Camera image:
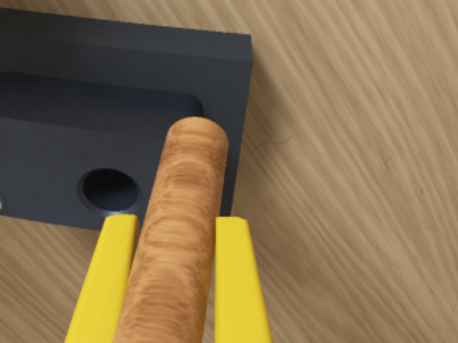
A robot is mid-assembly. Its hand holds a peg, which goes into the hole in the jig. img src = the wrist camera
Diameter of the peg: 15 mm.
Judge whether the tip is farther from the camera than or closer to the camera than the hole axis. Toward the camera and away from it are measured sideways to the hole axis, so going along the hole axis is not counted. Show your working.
Tip at x=197, y=140, hole at x=109, y=194
Gap along the axis ≈ 2.4 mm
Pushed straight in, it lands at x=198, y=134
Its miss has a component of 73.5 px closer to the camera
Scale that way ≈ 2.99 px/mm
Offset = 73.5 / 2.99 = 24.6 mm
Answer: closer
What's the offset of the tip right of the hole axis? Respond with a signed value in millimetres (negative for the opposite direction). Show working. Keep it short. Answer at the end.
Tip at x=197, y=140, hole at x=109, y=194
Gap along the axis ≈ 2.4 mm
Pushed straight in, it lands at x=198, y=134
Its miss has a component of 77.7 px right
Scale that way ≈ 3.91 px/mm
Offset = 77.7 / 3.91 = 19.9 mm
Answer: 19.9
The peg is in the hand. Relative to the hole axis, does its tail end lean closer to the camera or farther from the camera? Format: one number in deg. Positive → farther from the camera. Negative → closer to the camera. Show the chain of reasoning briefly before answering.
If it were straight, the peg would be seen about 36° from end-on
It's seen about 38° from end-on
Its tail end leans 38 - 36 = 2° farther from the camera, so its tip points closer to the camera
Answer: 2
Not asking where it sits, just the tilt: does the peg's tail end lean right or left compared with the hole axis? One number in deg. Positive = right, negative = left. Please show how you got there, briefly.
Tip at x=197, y=140
50 mm back along its center line: x=166, y=299
If it were straight, that would be at x=187, y=295
The difference has a component of 20.0 px left
At about 5.54 px/mm, that's 20.0 / 5.54 = 3.6 mm
Its tail end leans asin(3.6 / 50) = 4° that way, so its tip points right
Answer: -4
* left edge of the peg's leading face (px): x=170, y=134
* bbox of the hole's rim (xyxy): [81, 172, 137, 214]
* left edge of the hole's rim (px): x=81, y=188
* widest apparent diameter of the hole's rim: 57 px
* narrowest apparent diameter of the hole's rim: 41 px
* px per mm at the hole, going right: 3.7
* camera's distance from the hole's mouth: 17.3 cm
